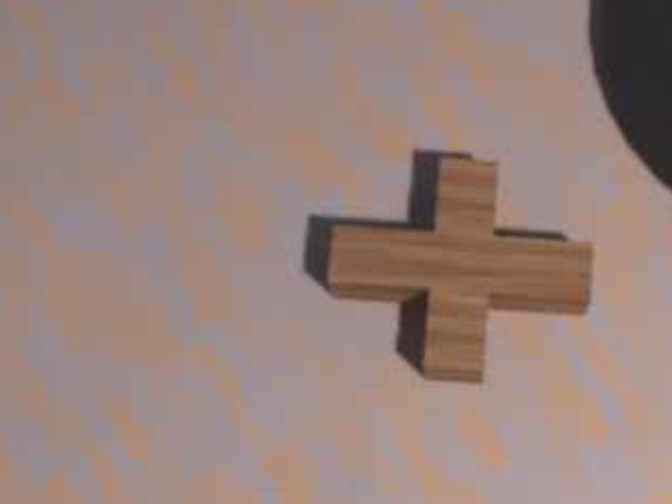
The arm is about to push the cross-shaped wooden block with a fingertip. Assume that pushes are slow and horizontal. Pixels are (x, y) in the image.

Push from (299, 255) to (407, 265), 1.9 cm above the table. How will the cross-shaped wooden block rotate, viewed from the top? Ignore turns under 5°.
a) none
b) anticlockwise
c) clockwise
a

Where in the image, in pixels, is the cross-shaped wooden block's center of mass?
(461, 271)
